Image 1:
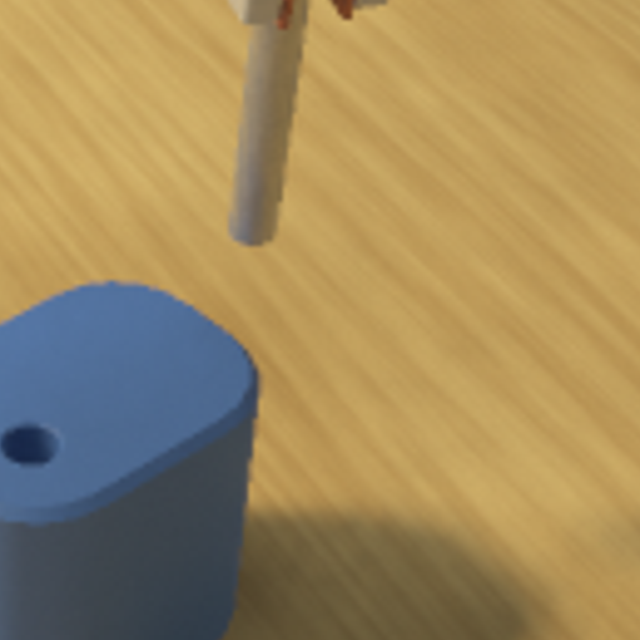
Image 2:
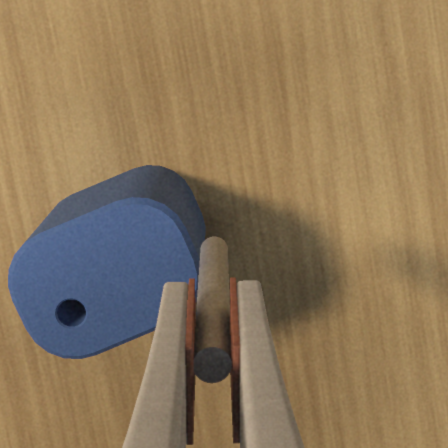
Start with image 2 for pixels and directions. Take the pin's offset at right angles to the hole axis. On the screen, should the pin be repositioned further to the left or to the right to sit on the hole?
It should be repositioned further to the left.
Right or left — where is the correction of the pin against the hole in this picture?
Left
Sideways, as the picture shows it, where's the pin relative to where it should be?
Too far right
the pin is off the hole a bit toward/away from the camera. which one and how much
toward, 24.7 mm
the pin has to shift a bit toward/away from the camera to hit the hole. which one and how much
away, 24.7 mm
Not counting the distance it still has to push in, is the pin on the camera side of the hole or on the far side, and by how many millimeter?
On the camera side, 24.7 mm.
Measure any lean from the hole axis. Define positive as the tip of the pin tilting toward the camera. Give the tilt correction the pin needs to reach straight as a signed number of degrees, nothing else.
-2
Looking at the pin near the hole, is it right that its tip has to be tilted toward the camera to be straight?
No
